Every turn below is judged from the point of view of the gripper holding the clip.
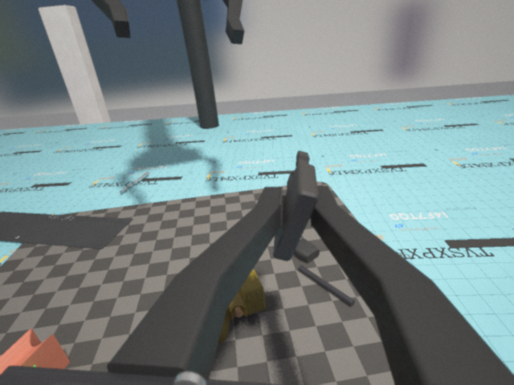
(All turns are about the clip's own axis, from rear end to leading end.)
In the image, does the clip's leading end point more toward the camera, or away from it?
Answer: Away

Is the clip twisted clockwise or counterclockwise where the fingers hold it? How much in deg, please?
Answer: Clockwise, 18°

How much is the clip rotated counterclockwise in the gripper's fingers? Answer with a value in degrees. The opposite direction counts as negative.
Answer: -18
